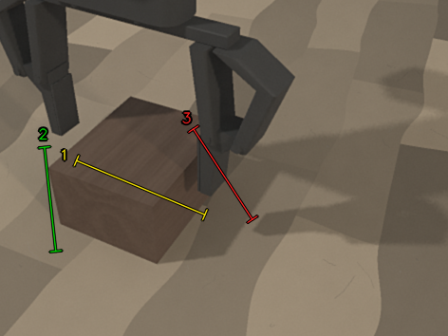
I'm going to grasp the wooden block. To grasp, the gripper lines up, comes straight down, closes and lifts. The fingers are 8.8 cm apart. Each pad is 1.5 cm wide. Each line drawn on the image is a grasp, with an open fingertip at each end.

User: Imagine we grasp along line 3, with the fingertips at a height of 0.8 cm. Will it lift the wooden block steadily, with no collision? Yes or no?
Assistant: No
